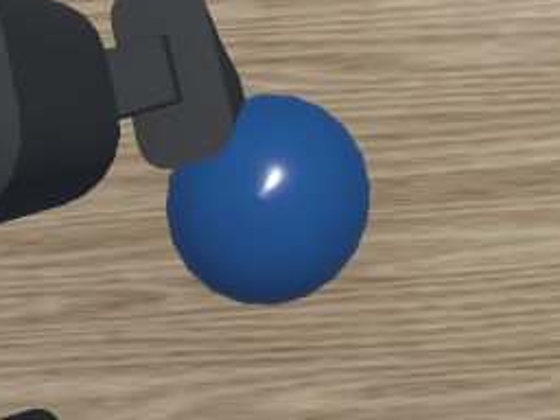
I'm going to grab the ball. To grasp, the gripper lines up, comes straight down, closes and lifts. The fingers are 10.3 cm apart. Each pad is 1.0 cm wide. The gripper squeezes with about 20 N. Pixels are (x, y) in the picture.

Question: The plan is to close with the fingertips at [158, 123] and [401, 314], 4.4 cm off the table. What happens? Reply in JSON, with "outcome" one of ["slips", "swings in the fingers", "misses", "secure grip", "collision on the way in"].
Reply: {"outcome": "secure grip"}
